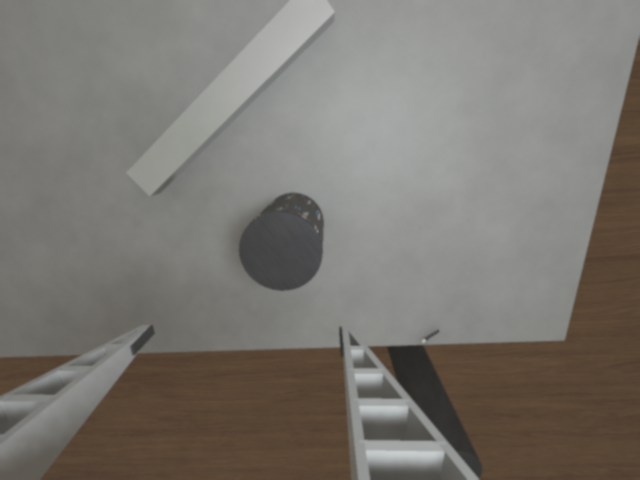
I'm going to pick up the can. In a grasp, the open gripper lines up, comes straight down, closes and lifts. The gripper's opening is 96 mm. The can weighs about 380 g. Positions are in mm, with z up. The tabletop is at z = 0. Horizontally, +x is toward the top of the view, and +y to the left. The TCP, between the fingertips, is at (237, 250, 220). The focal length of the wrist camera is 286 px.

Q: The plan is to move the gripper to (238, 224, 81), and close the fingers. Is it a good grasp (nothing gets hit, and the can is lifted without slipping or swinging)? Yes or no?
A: No

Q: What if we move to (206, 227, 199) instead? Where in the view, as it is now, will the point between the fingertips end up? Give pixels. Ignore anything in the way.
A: (295, 352)

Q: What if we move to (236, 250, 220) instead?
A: (246, 330)

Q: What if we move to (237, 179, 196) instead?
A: (376, 306)

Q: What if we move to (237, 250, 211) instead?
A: (250, 319)
